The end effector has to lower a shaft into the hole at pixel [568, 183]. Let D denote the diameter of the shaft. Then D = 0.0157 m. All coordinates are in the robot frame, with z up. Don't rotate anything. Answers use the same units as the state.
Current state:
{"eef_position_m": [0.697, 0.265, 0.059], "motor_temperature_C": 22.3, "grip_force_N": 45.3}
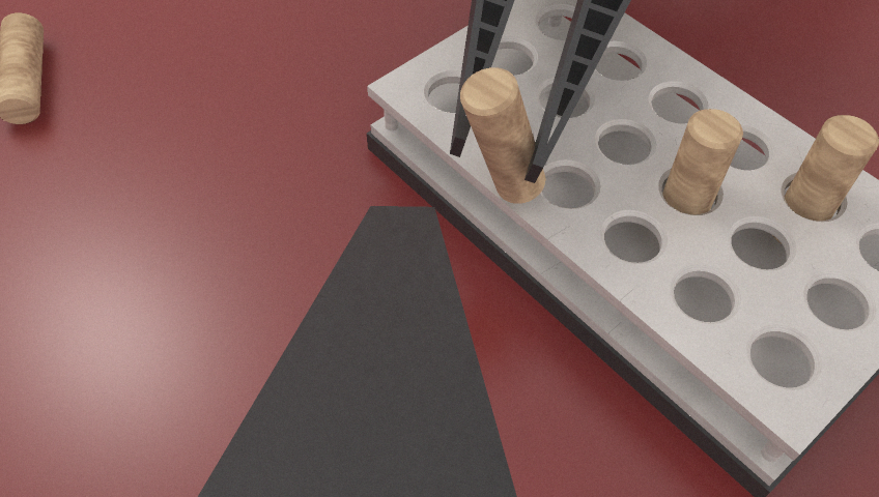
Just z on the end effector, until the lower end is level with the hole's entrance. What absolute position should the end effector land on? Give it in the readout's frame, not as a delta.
[0.697, 0.265, 0.057]
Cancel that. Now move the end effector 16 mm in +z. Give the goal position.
[0.697, 0.265, 0.075]
